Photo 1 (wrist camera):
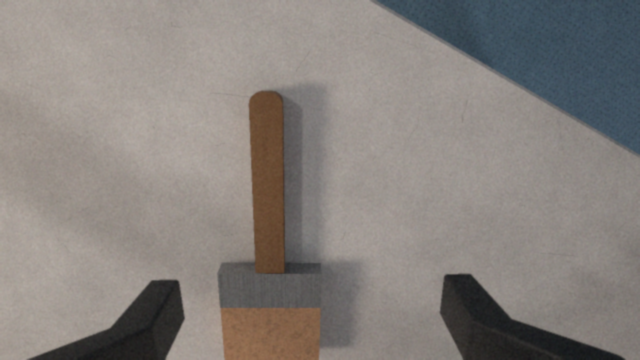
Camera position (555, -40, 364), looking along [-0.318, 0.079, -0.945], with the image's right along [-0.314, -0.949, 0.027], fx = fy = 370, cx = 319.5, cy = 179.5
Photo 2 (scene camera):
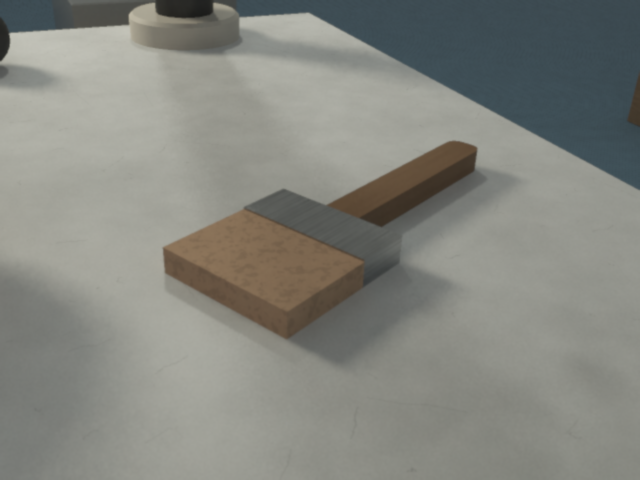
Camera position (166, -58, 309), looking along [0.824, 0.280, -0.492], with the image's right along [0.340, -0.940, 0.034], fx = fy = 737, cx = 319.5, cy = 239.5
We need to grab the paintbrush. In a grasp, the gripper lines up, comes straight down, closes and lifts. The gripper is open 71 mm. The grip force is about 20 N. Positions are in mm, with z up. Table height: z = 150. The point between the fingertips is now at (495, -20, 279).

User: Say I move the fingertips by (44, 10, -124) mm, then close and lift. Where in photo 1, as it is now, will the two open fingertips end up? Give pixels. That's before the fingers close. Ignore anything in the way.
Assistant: (203, 99) and (332, 98)

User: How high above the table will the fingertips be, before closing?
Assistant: 5 mm

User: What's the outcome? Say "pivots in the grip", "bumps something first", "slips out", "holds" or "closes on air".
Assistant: holds

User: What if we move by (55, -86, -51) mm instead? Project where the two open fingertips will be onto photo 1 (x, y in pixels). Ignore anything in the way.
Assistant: (395, 3) and (604, 2)

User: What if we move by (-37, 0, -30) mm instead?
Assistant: (249, 328) and (434, 323)

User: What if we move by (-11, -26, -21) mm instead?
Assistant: (291, 265) and (504, 261)

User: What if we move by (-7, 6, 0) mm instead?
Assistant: (174, 326) and (426, 320)

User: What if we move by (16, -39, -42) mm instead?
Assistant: (300, 161) and (497, 158)

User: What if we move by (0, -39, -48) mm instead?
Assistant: (316, 192) and (497, 190)

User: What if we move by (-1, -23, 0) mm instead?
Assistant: (262, 279) and (524, 274)
